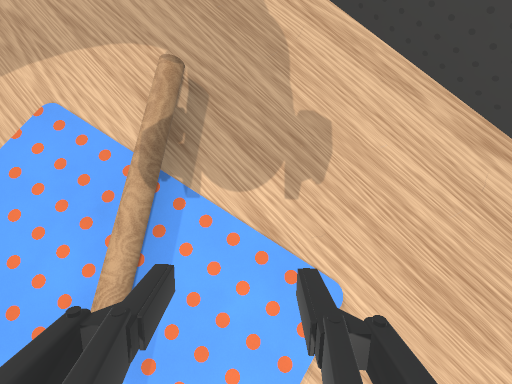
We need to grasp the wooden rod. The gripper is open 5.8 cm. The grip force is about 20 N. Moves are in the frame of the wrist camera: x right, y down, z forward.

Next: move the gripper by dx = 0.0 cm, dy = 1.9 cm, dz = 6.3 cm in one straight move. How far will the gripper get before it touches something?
About 6.1 cm
